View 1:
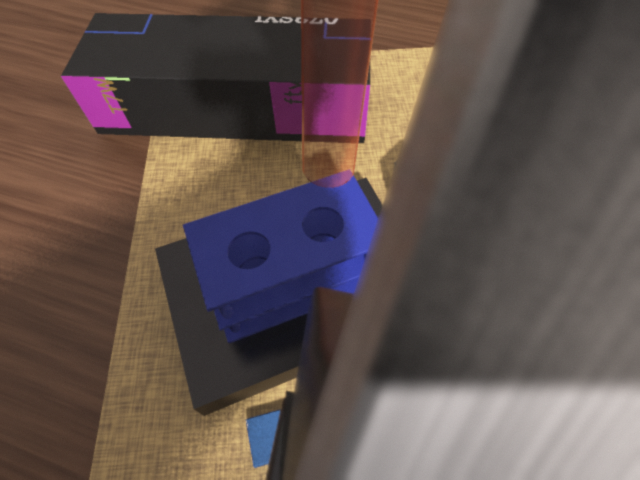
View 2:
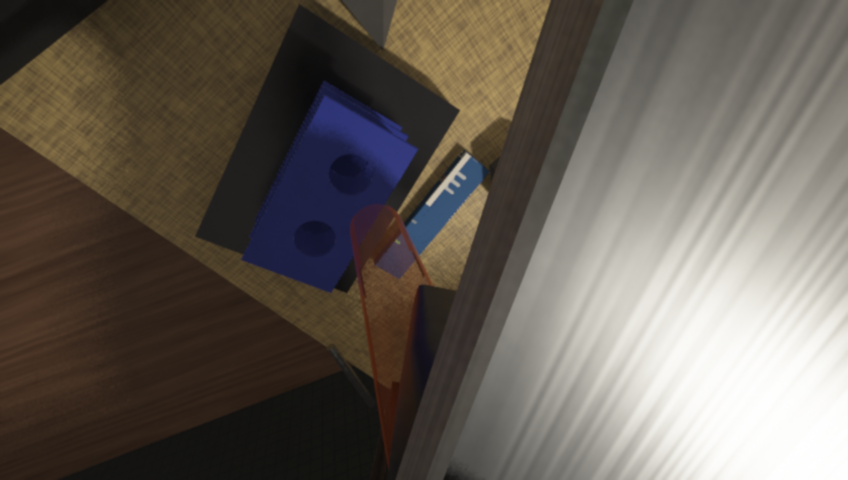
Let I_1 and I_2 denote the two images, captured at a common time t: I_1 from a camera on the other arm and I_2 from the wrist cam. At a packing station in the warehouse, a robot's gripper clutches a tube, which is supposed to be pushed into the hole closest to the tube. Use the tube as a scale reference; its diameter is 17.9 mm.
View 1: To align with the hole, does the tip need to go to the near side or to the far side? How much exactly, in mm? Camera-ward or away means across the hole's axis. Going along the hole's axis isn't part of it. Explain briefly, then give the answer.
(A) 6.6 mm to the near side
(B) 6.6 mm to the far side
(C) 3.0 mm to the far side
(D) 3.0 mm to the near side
View 1: tip at (328, 169), hole at (322, 223)
View 2: tip at (376, 228), hole at (350, 175)
Let g be the gap along the axis, d the offset away from view 1's camera, and s the offset to the right in view 1
s ≈ 2.3 mm
In view 1 it looks 18.8 mm out along the axis: 0.54 g + 0.84 d - 0.01 s = 18.8
In view 2 it looks 18.7 mm out along the axis: 0.32 g - 0.81 d - 0.49 s = 18.7
Solving: g = 45.2 mm, d = -6.6 mm
Answer: B
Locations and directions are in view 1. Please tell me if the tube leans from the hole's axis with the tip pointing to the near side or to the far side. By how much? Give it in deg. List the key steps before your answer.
If it were straight, the tube would be seen about 40° from end-on
It's seen about 42° from end-on
Its rear end leans 42 - 40 = 2° to the far side, so its tip points to the near side
Answer: 2 degrees to the near side
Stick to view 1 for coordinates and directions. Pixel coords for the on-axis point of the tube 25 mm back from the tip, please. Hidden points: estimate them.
(332, 111)
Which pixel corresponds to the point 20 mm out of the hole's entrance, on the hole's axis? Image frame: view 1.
(322, 197)
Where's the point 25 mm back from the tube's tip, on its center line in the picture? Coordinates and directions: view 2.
(387, 261)
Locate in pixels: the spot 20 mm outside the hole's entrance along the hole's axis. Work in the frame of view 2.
(353, 192)
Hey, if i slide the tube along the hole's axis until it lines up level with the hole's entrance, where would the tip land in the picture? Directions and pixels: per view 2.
(364, 183)
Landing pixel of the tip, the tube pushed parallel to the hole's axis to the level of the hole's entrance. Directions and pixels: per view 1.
(328, 236)
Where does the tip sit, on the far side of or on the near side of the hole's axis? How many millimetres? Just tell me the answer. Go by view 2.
4.6 mm to the far side
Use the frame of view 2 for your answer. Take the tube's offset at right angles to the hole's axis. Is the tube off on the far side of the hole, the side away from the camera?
Yes
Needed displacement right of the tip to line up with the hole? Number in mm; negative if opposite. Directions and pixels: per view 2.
-5.2
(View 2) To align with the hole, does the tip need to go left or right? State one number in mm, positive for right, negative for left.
-5.2
